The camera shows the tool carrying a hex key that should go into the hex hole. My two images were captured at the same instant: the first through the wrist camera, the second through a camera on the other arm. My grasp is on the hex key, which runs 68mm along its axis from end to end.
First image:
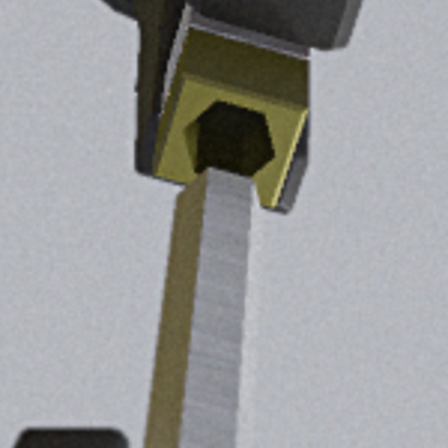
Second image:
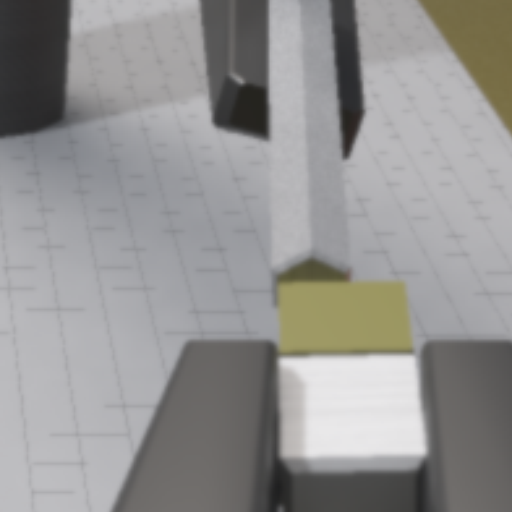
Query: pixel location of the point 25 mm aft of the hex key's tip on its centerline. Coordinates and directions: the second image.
(305, 151)
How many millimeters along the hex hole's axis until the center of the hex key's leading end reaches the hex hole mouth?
7 mm
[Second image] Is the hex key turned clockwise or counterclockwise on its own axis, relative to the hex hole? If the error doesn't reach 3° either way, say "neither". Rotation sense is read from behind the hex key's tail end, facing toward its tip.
neither
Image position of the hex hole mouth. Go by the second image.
(341, 337)
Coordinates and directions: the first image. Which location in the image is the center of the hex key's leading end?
(220, 205)
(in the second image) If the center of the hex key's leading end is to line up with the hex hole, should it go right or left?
right
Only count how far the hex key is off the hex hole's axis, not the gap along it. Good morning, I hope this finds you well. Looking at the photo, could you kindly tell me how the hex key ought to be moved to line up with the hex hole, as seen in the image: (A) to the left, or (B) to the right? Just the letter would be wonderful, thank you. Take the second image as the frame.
B
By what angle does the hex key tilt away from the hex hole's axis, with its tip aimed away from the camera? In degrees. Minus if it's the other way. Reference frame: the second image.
0
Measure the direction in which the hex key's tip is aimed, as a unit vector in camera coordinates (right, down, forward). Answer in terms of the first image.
[0.03, -0.55, 0.83]
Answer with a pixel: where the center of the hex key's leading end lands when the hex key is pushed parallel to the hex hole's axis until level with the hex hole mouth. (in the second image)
(313, 336)
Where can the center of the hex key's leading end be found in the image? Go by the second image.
(311, 290)
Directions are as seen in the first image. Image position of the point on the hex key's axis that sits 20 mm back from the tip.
(209, 327)
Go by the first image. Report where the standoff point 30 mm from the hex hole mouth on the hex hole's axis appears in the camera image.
(214, 321)
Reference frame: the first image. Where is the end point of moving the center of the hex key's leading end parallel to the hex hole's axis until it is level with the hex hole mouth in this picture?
(223, 166)
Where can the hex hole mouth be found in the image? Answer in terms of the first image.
(229, 143)
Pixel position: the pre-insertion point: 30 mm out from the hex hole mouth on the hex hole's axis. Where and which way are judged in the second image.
(330, 162)
